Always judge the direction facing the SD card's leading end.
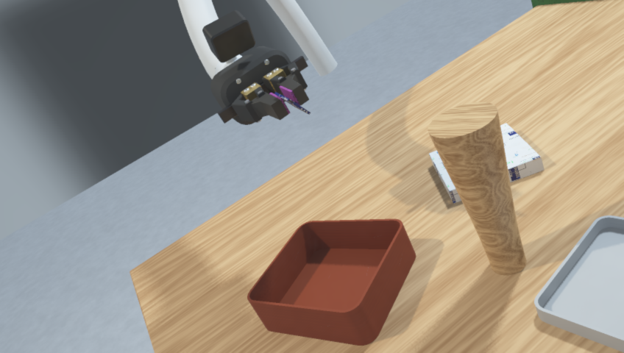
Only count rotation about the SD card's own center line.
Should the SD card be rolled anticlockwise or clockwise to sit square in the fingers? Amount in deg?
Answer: clockwise, 26 deg
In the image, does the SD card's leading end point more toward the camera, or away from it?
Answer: toward
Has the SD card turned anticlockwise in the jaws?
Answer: yes
